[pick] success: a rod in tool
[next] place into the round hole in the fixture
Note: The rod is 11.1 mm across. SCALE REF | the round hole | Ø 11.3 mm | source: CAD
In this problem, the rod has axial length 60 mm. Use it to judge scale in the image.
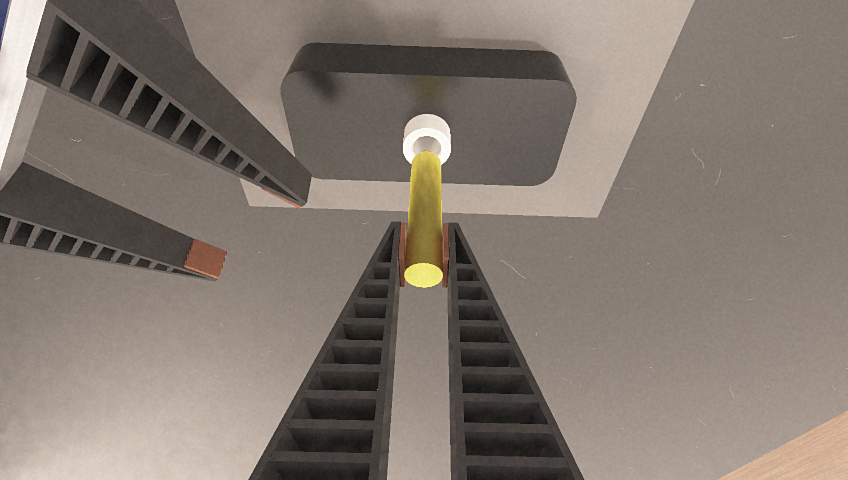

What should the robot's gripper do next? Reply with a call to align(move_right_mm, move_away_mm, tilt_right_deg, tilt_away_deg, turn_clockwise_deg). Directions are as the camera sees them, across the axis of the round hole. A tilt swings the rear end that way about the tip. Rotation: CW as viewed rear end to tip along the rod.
align(0.0, 0.0, 0, 0, 0)
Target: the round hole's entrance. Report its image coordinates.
(426, 149)
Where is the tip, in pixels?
(426, 153)
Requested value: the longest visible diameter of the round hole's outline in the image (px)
29 px
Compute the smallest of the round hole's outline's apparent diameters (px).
24 px
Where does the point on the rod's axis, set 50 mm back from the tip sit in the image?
(424, 250)
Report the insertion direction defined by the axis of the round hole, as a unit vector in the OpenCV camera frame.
[0.02, -0.73, 0.69]
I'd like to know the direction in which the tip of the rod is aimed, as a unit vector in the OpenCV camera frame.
[0.02, -0.73, 0.69]
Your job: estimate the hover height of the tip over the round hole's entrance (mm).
3.2 mm
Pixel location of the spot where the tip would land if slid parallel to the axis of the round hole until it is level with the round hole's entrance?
(426, 149)
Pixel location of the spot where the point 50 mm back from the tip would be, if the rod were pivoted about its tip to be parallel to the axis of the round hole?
(424, 250)
